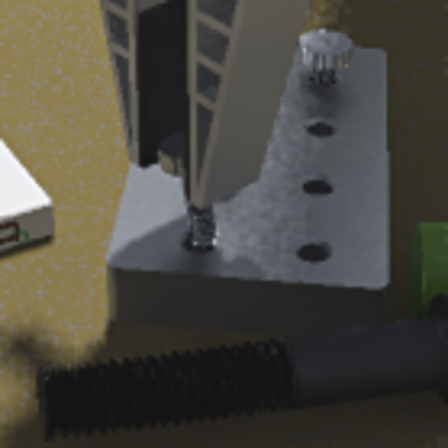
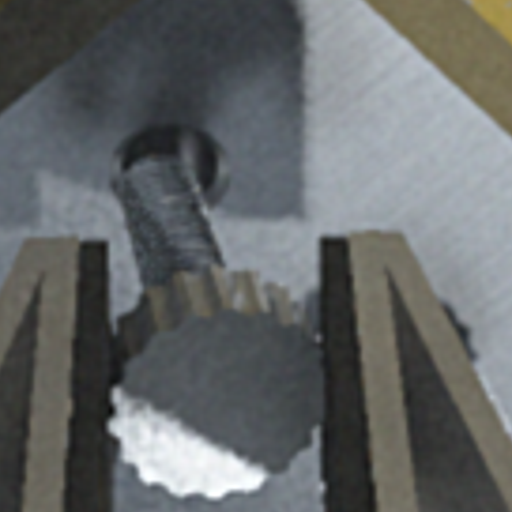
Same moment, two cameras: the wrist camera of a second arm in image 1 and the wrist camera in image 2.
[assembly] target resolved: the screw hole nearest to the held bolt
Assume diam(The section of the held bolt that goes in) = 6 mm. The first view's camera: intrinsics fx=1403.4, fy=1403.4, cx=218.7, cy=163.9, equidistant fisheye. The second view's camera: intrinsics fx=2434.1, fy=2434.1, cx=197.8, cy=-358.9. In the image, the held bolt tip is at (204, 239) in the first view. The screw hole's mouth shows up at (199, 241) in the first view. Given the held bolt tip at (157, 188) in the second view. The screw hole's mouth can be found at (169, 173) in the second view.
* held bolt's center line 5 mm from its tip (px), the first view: (201, 220)
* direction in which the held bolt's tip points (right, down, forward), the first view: [0.12, 0.87, 0.48]
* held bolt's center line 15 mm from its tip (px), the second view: (193, 310)
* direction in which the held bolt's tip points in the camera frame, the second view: [-0.18, -0.34, 0.92]
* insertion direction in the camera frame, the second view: [-0.01, -0.40, 0.92]
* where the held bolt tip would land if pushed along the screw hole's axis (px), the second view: (157, 182)
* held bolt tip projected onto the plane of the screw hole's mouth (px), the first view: (204, 241)

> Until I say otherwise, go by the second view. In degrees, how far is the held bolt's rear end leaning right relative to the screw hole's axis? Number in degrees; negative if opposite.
10

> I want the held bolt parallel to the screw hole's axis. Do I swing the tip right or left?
right

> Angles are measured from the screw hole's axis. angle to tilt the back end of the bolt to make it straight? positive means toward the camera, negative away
-3°

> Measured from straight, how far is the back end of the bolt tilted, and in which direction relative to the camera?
3°, toward the camera

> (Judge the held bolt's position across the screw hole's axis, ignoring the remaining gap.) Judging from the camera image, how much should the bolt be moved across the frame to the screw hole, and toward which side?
0.9 mm toward the right

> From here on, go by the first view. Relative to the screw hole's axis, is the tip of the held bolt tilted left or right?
right
